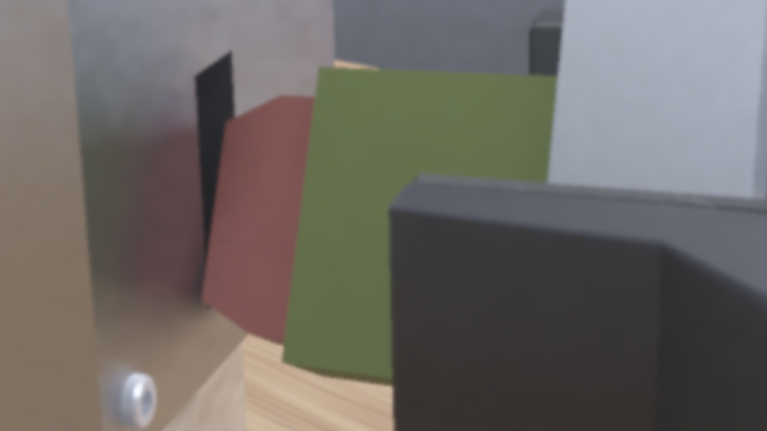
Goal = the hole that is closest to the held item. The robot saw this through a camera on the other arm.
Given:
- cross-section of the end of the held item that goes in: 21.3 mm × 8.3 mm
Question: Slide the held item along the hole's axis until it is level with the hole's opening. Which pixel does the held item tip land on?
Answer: [222, 216]

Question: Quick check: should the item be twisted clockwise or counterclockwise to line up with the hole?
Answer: counterclockwise

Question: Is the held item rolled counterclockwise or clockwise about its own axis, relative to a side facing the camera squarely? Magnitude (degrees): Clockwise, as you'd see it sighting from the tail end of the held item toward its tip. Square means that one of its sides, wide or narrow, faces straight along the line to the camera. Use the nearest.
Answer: clockwise, 8.6°

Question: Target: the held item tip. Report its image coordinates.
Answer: [225, 216]

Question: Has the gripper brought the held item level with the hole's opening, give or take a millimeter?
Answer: yes

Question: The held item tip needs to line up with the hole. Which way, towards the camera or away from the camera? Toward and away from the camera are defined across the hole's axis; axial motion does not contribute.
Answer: towards

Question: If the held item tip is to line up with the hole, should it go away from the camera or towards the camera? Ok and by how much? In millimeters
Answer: towards, 1 mm

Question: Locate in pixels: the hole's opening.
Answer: [220, 179]

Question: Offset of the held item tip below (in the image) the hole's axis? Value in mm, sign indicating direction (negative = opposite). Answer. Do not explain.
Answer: 3

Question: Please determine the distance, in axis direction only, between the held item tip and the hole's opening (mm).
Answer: 0 mm

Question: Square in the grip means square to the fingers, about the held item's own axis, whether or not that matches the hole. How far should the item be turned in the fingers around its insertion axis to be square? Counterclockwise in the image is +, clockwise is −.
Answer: 30.3°

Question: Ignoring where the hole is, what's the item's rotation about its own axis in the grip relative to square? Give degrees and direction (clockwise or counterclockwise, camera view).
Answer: 30.3° clockwise
